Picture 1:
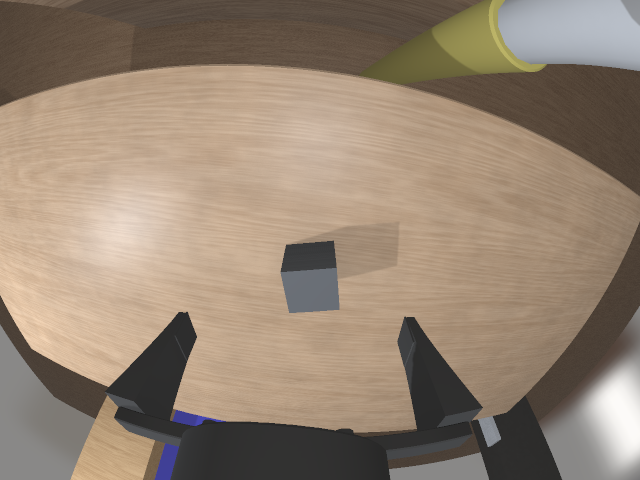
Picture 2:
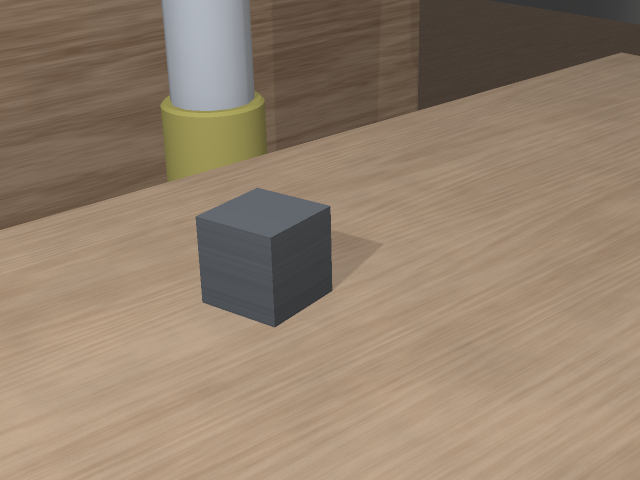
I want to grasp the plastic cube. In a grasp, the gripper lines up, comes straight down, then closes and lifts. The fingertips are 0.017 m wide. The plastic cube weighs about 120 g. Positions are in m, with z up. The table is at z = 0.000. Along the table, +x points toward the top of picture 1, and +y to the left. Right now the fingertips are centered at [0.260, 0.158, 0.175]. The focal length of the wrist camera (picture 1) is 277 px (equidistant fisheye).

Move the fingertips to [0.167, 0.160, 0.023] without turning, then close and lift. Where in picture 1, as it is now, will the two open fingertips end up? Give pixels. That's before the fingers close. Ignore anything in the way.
[262, 286] and [351, 287]

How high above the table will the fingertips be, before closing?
0.023 m

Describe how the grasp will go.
It's held firmly, and lifts cleanly.
